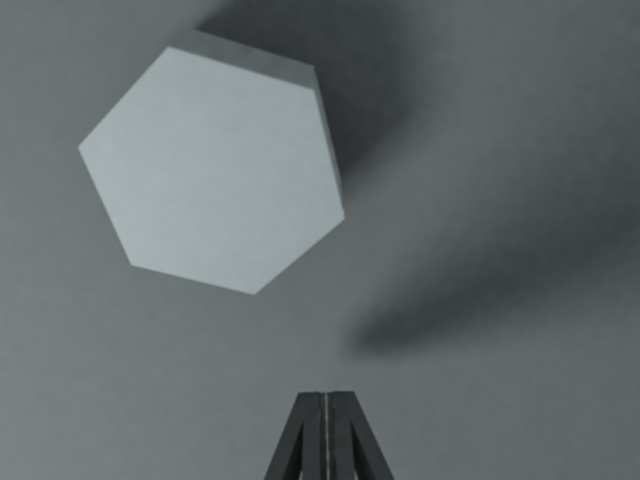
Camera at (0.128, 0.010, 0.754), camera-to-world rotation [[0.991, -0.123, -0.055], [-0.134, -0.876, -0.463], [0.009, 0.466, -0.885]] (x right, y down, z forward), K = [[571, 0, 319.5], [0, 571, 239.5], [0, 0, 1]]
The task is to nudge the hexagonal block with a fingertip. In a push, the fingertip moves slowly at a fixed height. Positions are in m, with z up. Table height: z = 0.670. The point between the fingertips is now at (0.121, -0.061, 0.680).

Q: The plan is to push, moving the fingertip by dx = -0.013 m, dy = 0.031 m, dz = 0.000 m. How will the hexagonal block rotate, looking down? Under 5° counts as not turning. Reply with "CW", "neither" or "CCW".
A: CW
